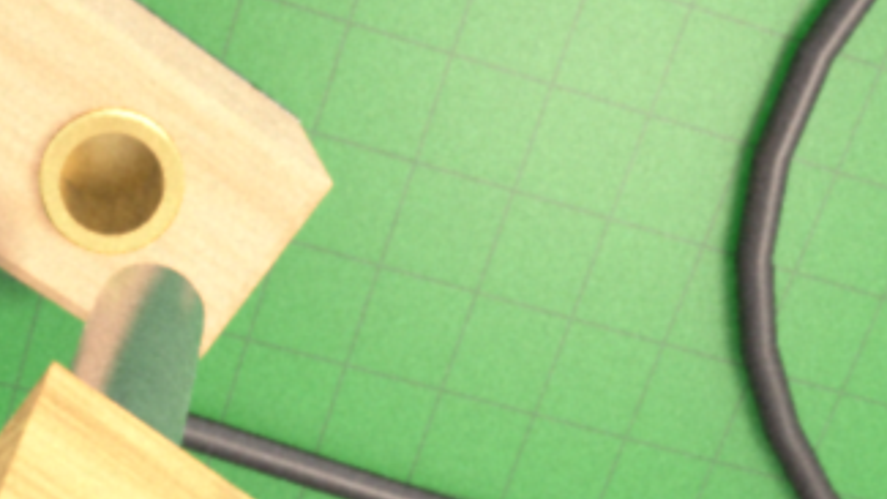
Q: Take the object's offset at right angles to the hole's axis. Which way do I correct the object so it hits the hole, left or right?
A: left

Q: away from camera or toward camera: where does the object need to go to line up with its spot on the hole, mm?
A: toward camera, 7.6 mm

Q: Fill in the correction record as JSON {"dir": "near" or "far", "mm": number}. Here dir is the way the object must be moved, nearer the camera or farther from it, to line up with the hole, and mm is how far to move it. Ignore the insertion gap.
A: {"dir": "near", "mm": 7.6}

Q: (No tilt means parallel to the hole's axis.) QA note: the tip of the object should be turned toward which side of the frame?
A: Left

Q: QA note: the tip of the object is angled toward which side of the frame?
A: Right
